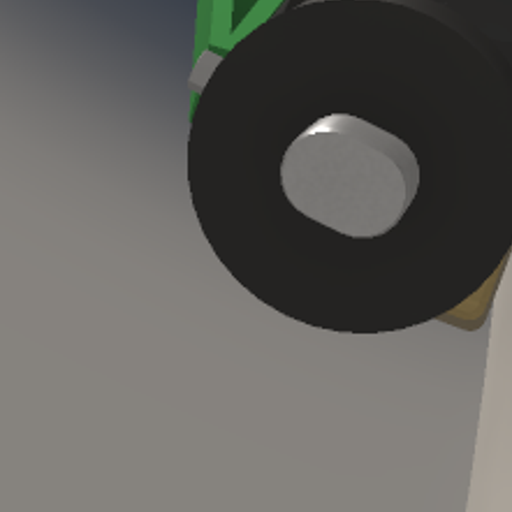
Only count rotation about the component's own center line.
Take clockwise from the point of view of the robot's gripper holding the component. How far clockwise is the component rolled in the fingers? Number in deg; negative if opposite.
-7
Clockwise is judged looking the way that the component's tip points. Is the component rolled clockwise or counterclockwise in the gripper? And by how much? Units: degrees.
Counterclockwise, 7 deg
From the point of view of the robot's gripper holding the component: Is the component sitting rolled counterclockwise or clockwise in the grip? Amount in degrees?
Counterclockwise, 7 deg
